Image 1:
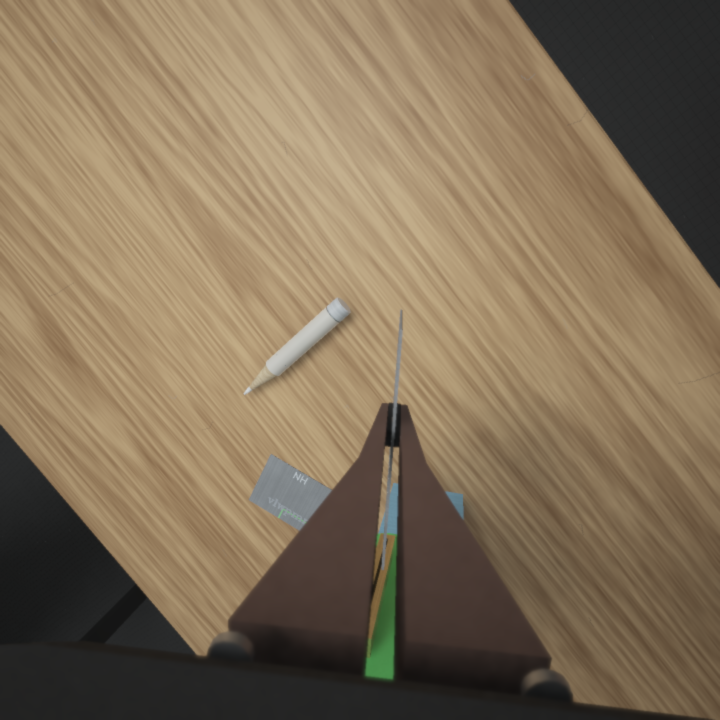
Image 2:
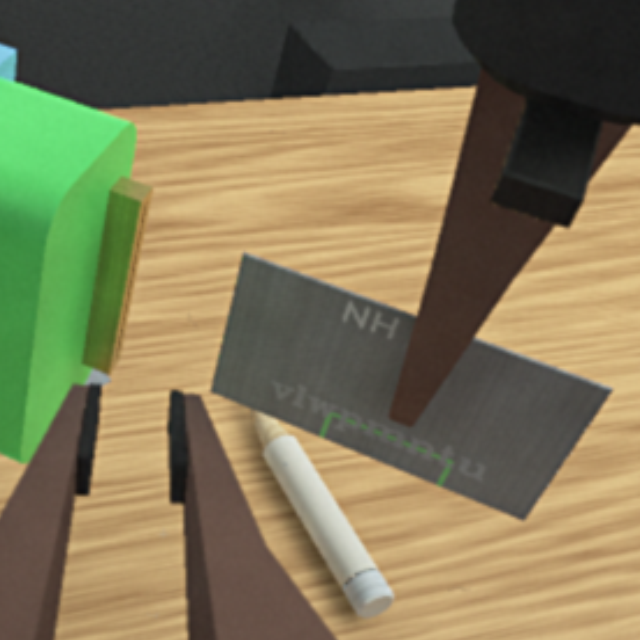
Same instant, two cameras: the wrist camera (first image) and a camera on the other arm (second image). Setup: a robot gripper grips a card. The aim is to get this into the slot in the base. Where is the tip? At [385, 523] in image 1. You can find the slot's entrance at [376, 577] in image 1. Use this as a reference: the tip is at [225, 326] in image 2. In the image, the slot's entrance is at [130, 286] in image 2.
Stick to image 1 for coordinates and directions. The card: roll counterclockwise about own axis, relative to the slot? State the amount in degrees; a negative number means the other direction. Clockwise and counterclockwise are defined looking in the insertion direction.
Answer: 8
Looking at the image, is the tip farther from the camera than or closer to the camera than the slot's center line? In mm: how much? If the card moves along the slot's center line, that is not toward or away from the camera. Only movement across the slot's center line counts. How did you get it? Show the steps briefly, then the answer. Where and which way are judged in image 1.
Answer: Image 1: tip at [385, 523], slot at [376, 577]
Image 2: tip at [225, 326], slot at [130, 286]
Let g be the gap along the axis, d the offset away from image 1's camera, and s the offset to the right in image 1
s ≈ 2.0 mm
In image 1 it looks 20.2 mm out along the axis: 0.75 g + 0.66 d = 20.2
In image 2 it looks 26.7 mm out along the axis: 0.97 g + 0.16 d - 0.15 s = 26.7
Solving: g = 28.0 mm, d = -1.3 mm
=> 1.3 mm closer
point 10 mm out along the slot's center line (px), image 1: [378, 557]
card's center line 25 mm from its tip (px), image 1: [389, 469]
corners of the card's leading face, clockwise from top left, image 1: [386, 490], [388, 490], [384, 567], [381, 567]
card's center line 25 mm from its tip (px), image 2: [318, 362]
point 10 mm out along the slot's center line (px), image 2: [164, 300]
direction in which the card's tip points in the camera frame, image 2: [-0.89, -0.36, 0.28]
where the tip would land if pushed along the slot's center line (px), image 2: [127, 288]
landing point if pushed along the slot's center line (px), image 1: [381, 580]
